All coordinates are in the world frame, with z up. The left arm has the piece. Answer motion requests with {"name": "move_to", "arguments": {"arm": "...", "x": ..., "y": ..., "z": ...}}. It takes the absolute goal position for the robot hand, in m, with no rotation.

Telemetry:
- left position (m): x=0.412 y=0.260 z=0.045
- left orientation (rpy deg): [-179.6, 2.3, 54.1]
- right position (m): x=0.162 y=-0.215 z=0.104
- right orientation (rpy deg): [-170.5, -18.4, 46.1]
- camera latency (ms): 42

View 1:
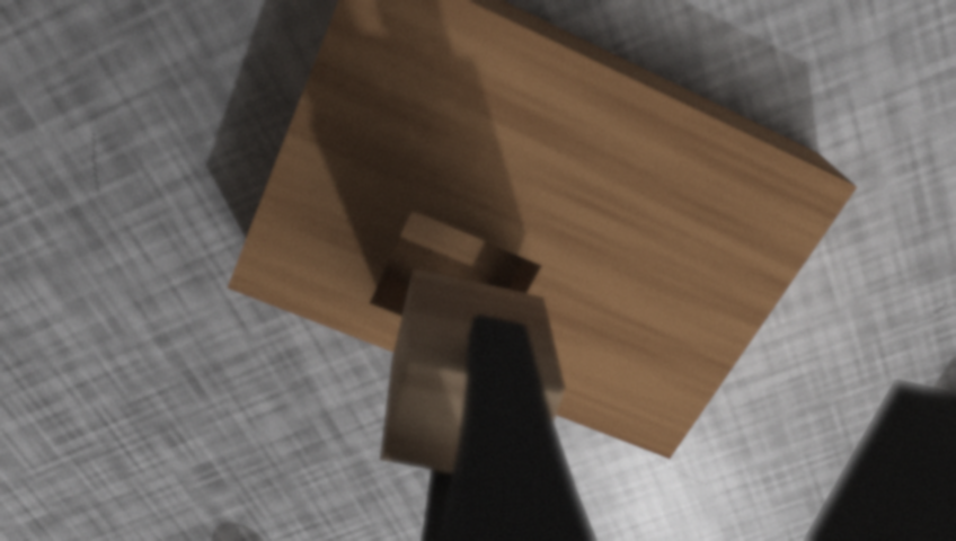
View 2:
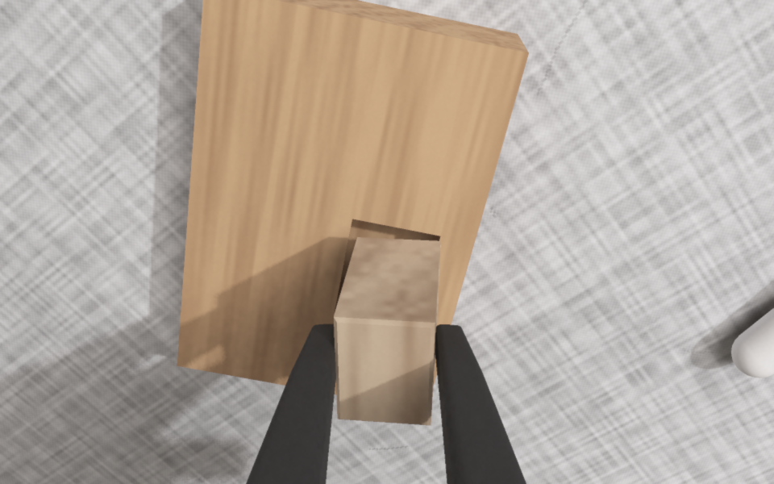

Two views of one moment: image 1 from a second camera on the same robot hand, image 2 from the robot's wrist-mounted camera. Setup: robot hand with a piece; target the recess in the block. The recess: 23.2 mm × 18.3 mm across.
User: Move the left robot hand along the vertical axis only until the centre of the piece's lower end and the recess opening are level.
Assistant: {"name": "move_to", "arguments": {"arm": "left", "x": 0.412, "y": 0.260, "z": 0.037}}
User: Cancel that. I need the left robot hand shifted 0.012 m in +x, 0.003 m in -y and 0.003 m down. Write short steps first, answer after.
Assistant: Now at x=0.412 y=0.260 z=0.045
Move by x=0.012 y=-0.003 z=-0.003
x: 0.412 + 0.012 = 0.424
y: 0.260 - 0.003 = 0.257
z: 0.045 - 0.003 = 0.042
Final answer: {"name": "move_to", "arguments": {"arm": "left", "x": 0.424, "y": 0.257, "z": 0.042}}
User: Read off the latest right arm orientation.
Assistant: [-170.5, -18.4, 46.1]
